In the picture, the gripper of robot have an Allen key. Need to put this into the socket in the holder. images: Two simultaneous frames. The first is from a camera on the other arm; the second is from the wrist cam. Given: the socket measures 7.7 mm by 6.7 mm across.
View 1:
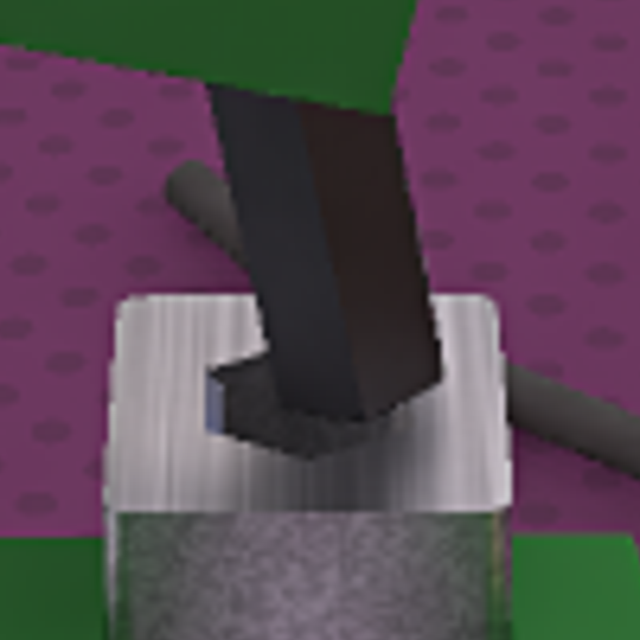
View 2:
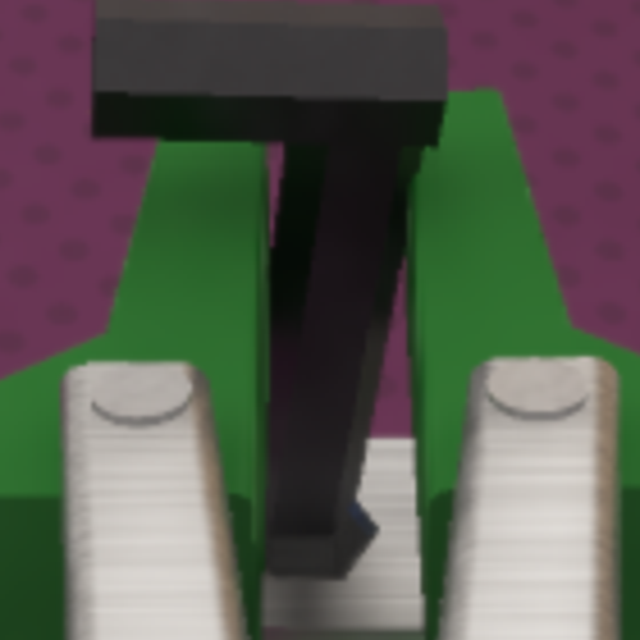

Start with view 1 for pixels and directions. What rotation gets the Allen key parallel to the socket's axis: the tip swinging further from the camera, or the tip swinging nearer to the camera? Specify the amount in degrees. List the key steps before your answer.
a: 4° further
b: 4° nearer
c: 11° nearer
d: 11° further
If it were straight, the Allen key would be seen about 60° from end-on
It's seen about 56° from end-on
Its rear end leans 60 - 56 = 4° nearer to the camera, so its tip points further from the camera
=> b

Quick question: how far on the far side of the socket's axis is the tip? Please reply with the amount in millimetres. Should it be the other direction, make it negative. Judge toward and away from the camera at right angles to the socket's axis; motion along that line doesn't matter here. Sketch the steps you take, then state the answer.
View 1: tip at x=361, y=377, socket at x=307, y=398
View 2: tip at x=298, y=495, socket at x=305, y=529
Let g be the gap along the axis, d the offset away from view 1's camera, and s the offset to the right in view 1
s ≈ 2.1 mm
In view 1 it looks 0.8 mm out along the axis: 0.86 g + 0.51 d = 0.8
In view 2 it looks -0.5 mm across the axis (right is positive): -1.0 d - 0.03 s = -0.5
Solving: g = 0.7 mm, d = 0.4 mm
=> 0.4

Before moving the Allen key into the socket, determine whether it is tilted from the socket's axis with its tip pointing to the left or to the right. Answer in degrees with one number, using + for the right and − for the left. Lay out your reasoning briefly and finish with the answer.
Tip at x=361, y=377
10 mm back along its center line: x=315, y=160
If it were straight, that would be at x=362, y=148
The difference has a component of 47.3 px to the left
At about 26.58 px/mm, that's 47.3 / 26.58 = 1.8 mm
Its rear end leans asin(1.8 / 10) = 10° that way, so its tip points to the right
=> 10

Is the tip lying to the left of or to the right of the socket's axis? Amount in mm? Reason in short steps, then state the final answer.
Tip at x=361, y=377, socket at x=307, y=398
Gap along the axis ≈ 0.7 mm
Pushed straight in, it lands at x=361, y=392
Its miss has a component of 54.1 px to the right
Scale that way ≈ 25.67 px/mm
Offset = 54.1 / 25.67 = 2.1 mm
=> Right, 2.1 mm
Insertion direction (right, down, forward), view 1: [0.01, 0.87, 0.50]
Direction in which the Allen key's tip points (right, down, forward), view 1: [0.18, 0.82, 0.55]
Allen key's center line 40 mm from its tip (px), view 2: x=365, y=77
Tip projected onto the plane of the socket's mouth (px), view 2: x=297, y=503

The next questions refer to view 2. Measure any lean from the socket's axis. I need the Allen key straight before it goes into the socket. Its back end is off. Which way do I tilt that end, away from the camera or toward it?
Away from the camera.

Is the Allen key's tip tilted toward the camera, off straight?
No.
